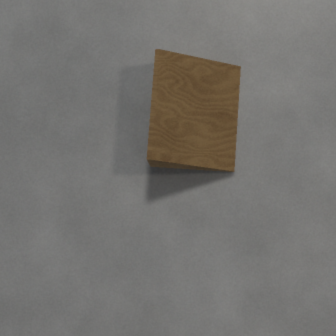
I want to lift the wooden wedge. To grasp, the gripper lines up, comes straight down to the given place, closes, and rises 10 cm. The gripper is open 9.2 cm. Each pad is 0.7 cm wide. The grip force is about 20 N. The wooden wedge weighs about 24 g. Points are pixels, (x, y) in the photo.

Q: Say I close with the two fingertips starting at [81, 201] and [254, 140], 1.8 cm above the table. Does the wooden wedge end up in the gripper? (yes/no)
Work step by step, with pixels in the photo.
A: Way in: clear.
The fingers overlap it by 0.4 cm from their tips.
They meet a corner or a slope.
That's too steep for friction to hold.
Answer: no
